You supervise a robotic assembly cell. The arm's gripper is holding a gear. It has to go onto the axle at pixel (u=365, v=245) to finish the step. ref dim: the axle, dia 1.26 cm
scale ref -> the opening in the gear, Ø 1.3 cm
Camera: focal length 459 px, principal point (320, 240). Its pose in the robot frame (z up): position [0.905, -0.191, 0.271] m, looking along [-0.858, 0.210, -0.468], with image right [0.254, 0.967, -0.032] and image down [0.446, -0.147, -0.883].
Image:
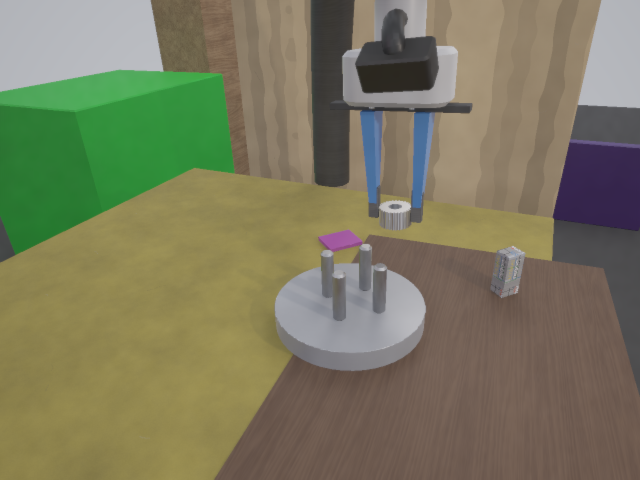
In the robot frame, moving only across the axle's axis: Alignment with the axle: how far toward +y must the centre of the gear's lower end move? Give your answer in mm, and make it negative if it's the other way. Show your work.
Move to the right ≈ -27.9 mm, along [0.38, 0.93, 0.00]
Move further from the camera ≈ -4.2 mm, along [-0.93, 0.38, 0.00]
y: -27.9 × 0.93 + -4.2 × 0.38 = -27.5 mm
Answer: -27.5
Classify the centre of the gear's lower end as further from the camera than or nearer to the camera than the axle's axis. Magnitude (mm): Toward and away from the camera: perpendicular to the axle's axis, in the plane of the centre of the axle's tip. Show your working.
Leading end at (395, 223), axle at (365, 245)
Gap along the axis ≈ 23.4 mm
Pushed straight on, it lands at (394, 244)
Its miss has a component of 2.1 px further from the camera
Scale that way ≈ 0.48 px/mm
Offset = 2.1 / 0.48 = 4.4 mm
Answer: Further, 4.4 mm
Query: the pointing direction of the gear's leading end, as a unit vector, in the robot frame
[0.03, 0.04, -1.00]
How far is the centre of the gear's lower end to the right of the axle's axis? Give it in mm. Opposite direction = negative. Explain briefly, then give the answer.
Leading end at (395, 223), axle at (365, 245)
Gap along the axis ≈ 23.4 mm
Pushed straight on, it lands at (394, 244)
Its miss has a component of 28.4 px to the right
Scale that way ≈ 1.02 px/mm
Offset = 28.4 / 1.02 = 27.8 mm
Answer: 27.8
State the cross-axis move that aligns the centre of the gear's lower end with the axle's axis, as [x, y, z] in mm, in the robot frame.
[-6.6, -27.5, 0.0]
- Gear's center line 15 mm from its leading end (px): (395, 209)
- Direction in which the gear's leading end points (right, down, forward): [0.08, 0.89, 0.45]
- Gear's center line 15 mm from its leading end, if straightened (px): (395, 209)
